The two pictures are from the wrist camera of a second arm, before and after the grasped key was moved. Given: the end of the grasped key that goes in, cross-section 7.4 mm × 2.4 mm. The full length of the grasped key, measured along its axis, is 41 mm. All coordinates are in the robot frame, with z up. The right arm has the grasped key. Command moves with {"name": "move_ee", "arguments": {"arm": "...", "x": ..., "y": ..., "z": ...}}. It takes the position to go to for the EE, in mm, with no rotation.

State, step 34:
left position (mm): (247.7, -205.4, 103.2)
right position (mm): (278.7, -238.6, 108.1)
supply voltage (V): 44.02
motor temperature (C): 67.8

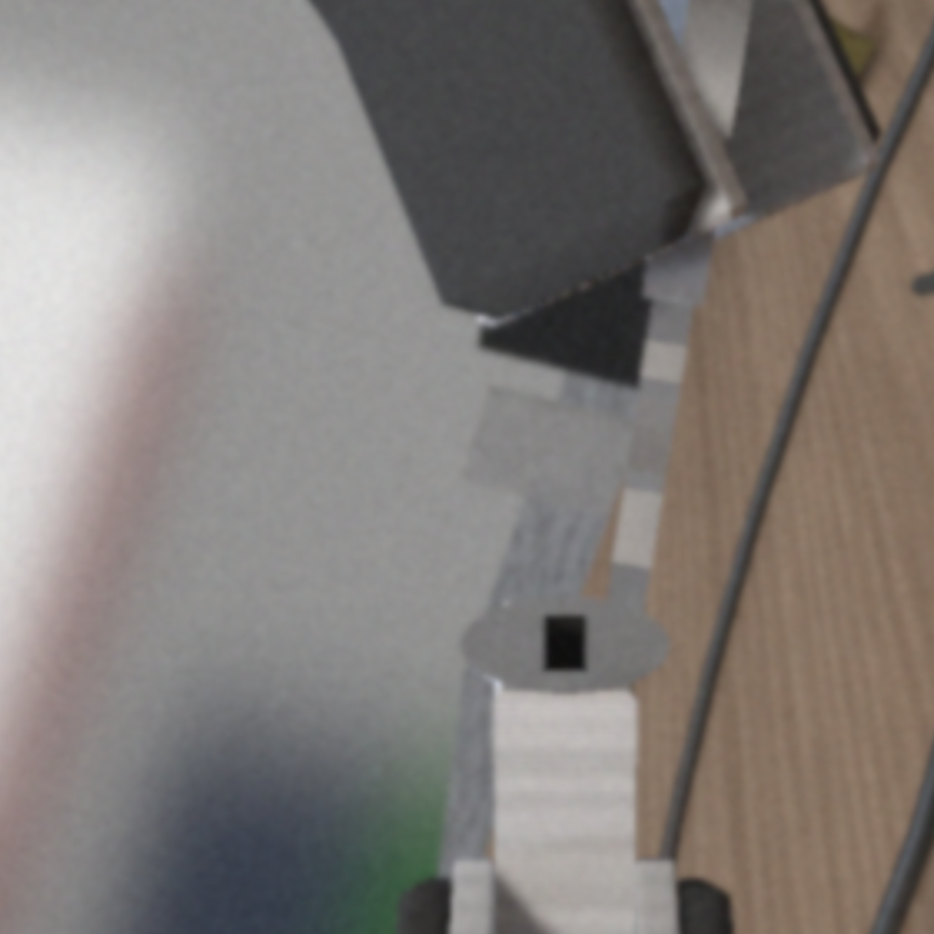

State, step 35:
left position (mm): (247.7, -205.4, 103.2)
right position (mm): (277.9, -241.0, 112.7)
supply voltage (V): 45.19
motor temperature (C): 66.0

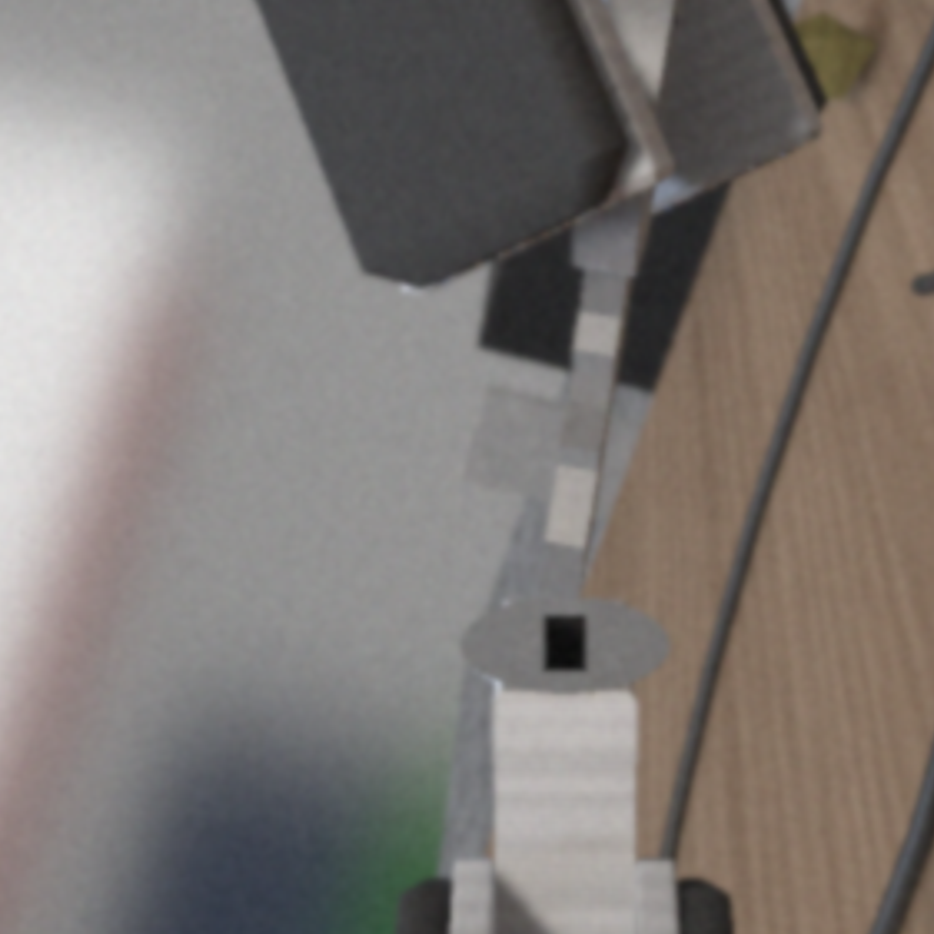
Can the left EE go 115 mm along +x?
{"name": "move_ee", "arguments": {"arm": "left", "x": 362.7, "y": -205.4, "z": 103.2}}

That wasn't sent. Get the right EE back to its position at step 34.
{"name": "move_ee", "arguments": {"arm": "right", "x": 278.7, "y": -238.6, "z": 108.1}}
